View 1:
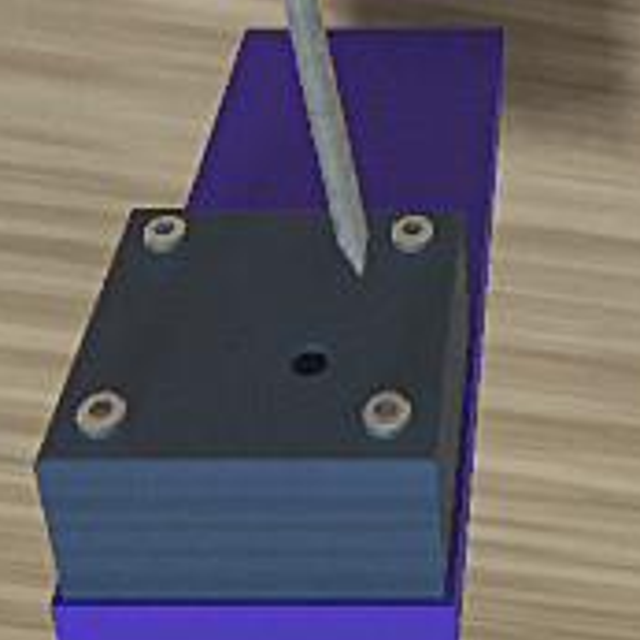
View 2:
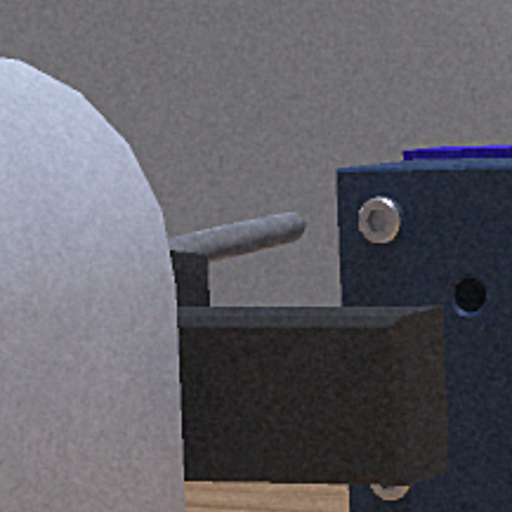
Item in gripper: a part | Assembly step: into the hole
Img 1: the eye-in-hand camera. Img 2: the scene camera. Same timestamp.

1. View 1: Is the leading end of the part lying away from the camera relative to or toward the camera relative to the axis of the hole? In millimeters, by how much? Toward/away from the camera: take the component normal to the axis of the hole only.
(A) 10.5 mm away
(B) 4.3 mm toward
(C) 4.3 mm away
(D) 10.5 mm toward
D
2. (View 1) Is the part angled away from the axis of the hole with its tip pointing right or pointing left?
Right
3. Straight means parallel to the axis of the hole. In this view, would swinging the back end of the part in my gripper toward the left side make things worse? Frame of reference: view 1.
Yes
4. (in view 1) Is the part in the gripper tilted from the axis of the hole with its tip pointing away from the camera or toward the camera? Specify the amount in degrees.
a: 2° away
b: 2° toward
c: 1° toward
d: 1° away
b
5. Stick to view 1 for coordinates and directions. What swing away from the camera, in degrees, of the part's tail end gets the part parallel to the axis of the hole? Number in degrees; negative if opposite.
-2
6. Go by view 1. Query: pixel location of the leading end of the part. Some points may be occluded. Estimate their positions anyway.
x=360, y=272
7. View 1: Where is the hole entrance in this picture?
x=308, y=360
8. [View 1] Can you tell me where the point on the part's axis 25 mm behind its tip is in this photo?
x=312, y=55
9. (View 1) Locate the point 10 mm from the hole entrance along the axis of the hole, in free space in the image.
x=301, y=289
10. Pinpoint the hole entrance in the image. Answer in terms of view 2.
x=468, y=295
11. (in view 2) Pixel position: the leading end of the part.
x=305, y=223
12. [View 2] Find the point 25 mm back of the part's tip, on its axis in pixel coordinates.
x=206, y=246
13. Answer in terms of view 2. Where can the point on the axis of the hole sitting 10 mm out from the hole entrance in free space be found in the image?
x=429, y=304
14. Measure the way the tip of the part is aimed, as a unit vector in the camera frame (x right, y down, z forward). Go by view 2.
[0.23, -0.06, 0.97]
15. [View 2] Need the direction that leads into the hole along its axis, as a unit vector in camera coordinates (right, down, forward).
[0.33, -0.05, 0.94]
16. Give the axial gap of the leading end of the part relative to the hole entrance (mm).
20.6 mm
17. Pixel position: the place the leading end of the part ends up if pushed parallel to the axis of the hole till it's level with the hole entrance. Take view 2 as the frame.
x=394, y=209
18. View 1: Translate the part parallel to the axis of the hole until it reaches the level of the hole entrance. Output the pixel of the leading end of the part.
x=373, y=427
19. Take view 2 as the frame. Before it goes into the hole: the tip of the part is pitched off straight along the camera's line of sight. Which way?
Away from the lens
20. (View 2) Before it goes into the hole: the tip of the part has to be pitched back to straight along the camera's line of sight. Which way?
Toward the lens
